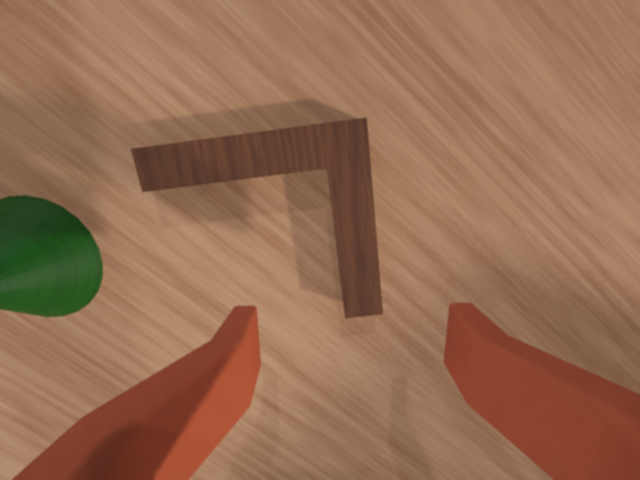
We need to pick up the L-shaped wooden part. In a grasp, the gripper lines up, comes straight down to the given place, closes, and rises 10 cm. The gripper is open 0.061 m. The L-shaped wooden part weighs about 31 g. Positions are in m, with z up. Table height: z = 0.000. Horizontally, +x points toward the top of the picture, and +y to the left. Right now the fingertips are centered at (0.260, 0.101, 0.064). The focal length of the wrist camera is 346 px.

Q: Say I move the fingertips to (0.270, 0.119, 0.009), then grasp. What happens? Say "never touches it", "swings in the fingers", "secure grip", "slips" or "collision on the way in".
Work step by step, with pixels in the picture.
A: Open fingertips: (239, 255) and (369, 253)
Their height above the table: 0.009 m
Way in: a finger hits the L-shaped wooden part at (380, 282).
Answer: collision on the way in
